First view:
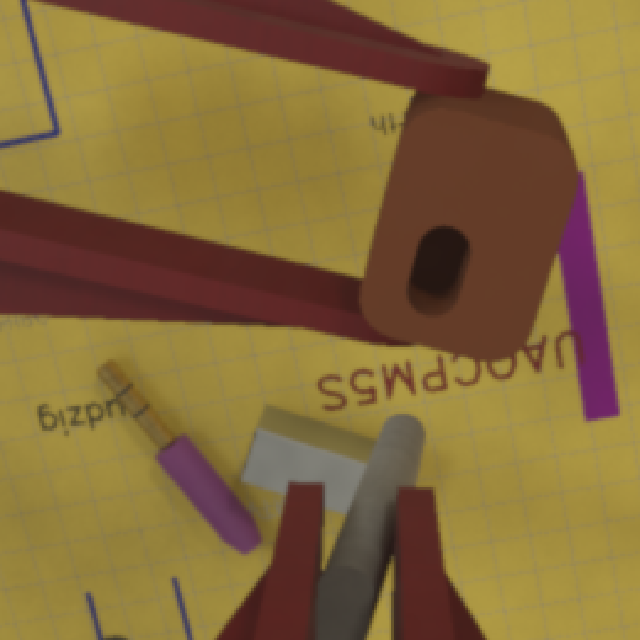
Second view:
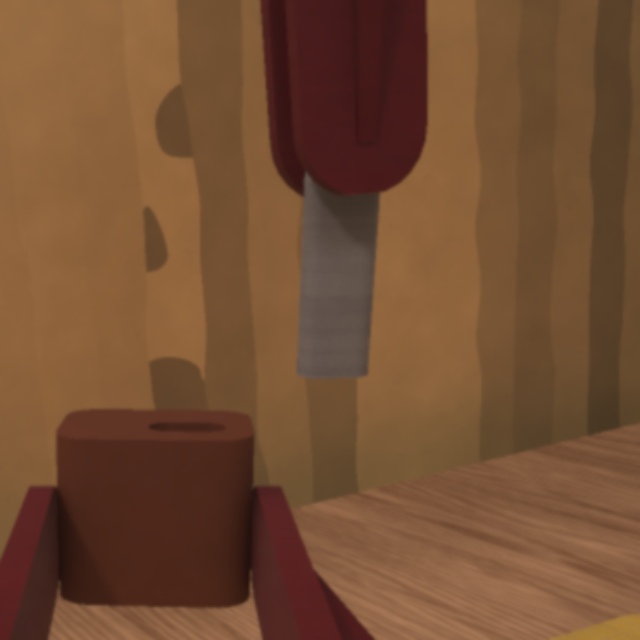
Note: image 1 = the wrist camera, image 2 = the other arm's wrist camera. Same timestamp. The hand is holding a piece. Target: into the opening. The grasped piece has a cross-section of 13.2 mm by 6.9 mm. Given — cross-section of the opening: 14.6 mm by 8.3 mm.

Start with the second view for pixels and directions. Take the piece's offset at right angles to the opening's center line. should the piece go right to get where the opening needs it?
no

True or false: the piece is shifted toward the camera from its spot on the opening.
False

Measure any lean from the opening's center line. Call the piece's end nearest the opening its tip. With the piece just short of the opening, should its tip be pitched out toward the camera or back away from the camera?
Out toward the camera

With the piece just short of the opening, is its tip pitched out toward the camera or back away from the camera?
Back away from the camera

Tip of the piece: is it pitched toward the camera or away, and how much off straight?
Away, 5.4°
